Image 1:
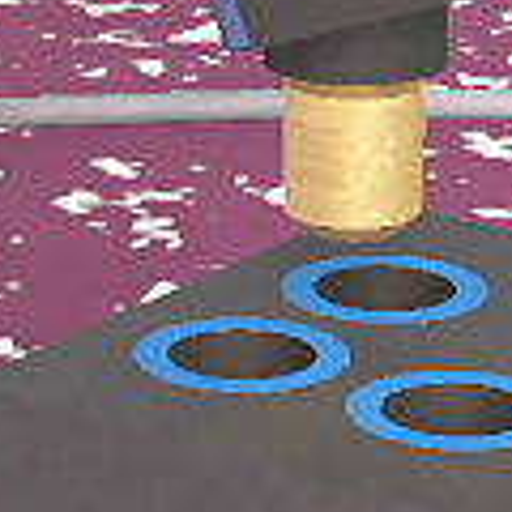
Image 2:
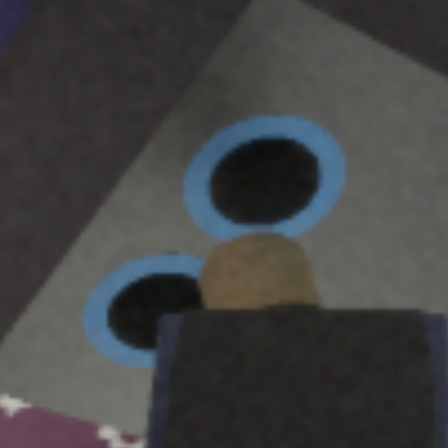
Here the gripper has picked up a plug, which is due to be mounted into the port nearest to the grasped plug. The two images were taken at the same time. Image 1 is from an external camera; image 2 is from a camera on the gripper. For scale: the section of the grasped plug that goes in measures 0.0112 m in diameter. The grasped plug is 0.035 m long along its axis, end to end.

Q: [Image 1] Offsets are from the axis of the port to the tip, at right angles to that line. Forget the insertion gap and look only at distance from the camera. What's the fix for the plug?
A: Move it away from the camera.
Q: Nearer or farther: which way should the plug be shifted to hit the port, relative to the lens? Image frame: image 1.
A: Farther
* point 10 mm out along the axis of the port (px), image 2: (285, 246)
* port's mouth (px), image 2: (265, 182)
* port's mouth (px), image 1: (384, 288)
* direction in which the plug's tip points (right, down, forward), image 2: [-0.24, -0.73, 0.64]
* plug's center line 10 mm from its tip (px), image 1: (353, 108)
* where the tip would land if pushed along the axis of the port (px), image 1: (350, 306)
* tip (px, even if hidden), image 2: (250, 262)
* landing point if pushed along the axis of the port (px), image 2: (238, 219)
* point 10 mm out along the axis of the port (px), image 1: (387, 172)
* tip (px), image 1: (352, 227)
